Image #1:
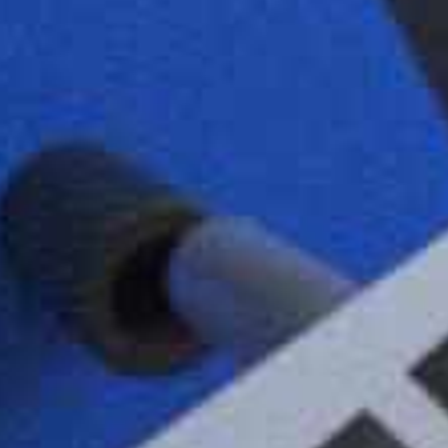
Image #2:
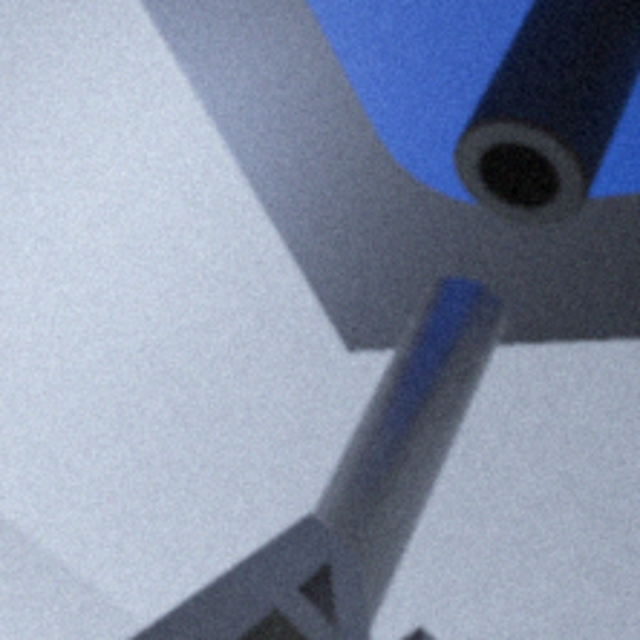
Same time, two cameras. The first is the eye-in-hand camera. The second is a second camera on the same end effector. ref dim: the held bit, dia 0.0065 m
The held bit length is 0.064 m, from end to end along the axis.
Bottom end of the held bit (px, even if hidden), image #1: (220,272)
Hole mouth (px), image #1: (163,291)
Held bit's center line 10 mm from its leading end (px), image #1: (278,313)
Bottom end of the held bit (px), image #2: (467,303)
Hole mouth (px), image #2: (518,175)
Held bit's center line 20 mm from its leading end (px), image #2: (369,509)
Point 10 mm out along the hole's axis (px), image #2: (477,259)
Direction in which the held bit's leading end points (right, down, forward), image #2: [0.40, -0.61, 0.68]
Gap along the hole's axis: 0.011 m
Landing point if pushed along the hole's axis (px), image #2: (512,208)
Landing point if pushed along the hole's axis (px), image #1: (164,232)
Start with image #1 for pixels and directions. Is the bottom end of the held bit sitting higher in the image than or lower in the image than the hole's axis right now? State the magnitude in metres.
Higher, 0.004 m
